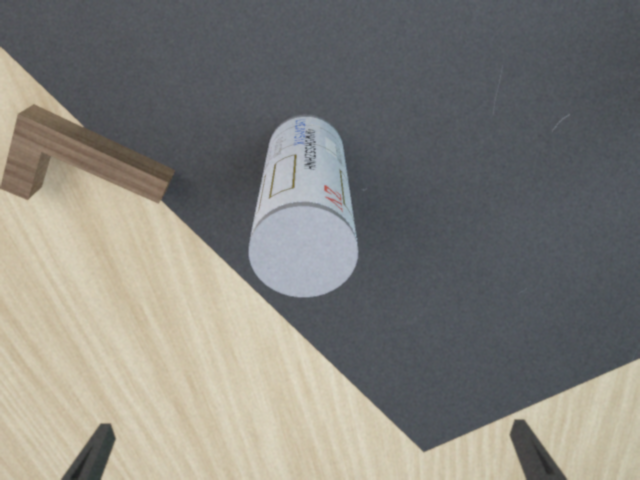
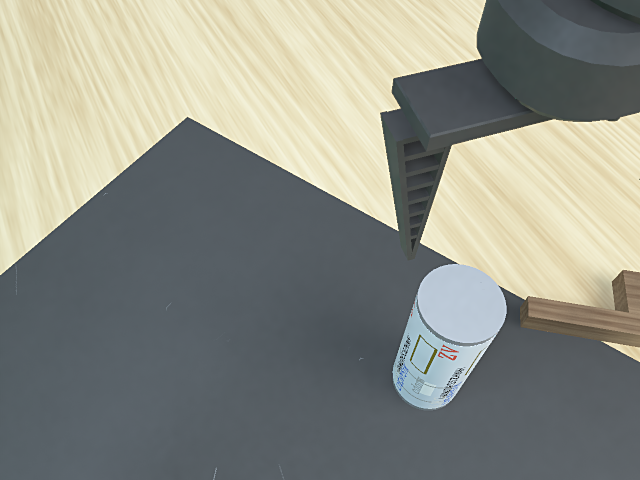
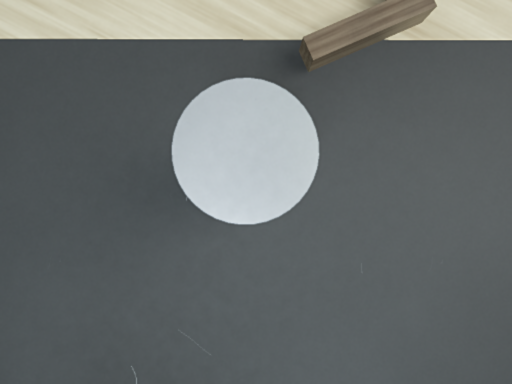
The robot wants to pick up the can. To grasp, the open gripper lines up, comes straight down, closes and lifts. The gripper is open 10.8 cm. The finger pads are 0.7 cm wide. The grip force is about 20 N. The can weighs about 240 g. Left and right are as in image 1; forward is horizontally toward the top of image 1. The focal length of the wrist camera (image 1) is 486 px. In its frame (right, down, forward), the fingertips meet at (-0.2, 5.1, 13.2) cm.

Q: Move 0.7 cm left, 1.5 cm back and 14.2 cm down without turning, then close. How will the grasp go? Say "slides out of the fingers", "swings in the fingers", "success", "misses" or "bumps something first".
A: success

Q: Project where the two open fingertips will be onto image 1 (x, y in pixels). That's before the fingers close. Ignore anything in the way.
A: (199, 219) and (401, 218)

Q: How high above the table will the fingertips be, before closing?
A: 10.4 cm

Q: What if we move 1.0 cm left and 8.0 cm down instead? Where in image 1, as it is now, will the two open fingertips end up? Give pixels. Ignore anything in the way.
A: (156, 261) and (419, 260)

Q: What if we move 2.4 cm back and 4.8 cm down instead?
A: (171, 362) and (454, 360)

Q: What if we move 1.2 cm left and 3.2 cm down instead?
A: (110, 346) and (441, 344)
